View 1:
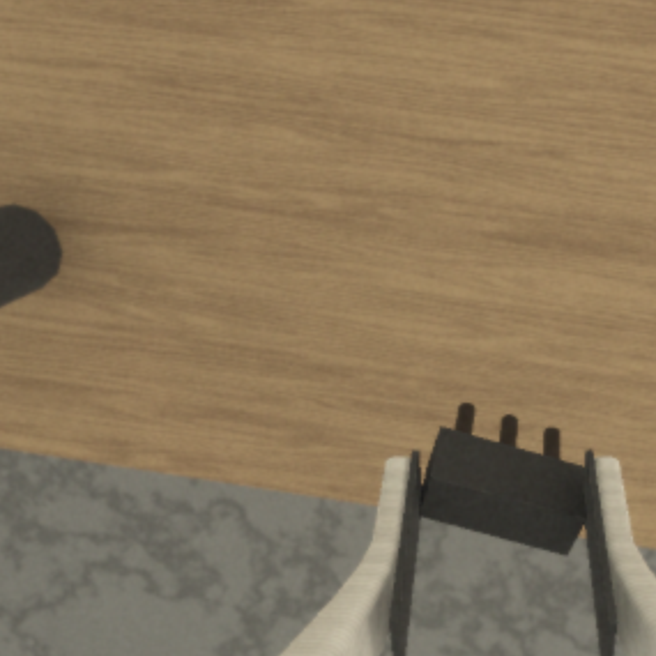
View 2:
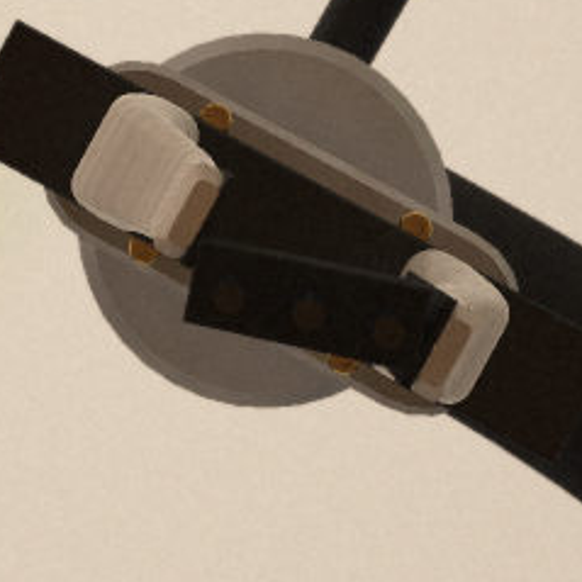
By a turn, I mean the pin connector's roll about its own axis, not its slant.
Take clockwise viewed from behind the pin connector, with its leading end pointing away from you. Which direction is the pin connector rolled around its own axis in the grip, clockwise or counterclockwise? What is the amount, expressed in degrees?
Clockwise, 17°

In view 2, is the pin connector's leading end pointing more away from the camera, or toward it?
Toward
